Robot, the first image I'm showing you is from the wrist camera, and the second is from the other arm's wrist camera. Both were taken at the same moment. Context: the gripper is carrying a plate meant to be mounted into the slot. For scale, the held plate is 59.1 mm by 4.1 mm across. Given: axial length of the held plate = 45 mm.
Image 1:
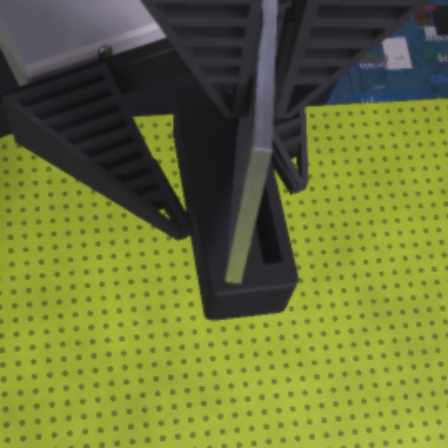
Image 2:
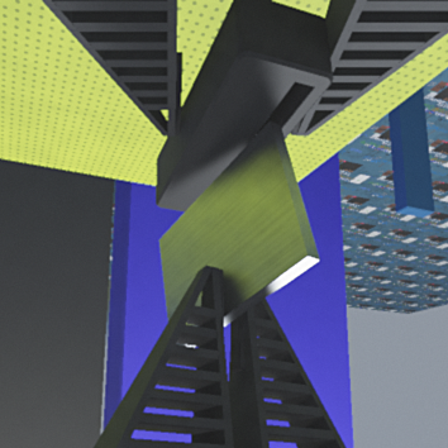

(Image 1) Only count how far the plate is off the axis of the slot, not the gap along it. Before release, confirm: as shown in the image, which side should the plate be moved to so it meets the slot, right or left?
Right

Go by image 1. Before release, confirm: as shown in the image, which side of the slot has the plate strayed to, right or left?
Left

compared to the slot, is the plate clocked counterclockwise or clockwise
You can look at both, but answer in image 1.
clockwise

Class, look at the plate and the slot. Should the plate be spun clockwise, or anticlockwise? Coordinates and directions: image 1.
anticlockwise

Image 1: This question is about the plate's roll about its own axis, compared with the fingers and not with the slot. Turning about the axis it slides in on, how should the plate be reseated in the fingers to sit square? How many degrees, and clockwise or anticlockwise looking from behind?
6 degrees anticlockwise

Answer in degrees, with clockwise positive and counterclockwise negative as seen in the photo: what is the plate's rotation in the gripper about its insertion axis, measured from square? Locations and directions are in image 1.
+6°

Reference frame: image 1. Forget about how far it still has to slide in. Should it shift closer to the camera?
No

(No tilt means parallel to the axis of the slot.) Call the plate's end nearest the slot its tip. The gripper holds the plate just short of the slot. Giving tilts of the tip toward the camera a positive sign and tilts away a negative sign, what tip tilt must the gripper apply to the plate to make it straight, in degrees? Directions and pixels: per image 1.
-11°

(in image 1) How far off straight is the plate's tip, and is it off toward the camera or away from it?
11°, toward the camera

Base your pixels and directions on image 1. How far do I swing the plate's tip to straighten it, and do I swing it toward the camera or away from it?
11°, away from the camera
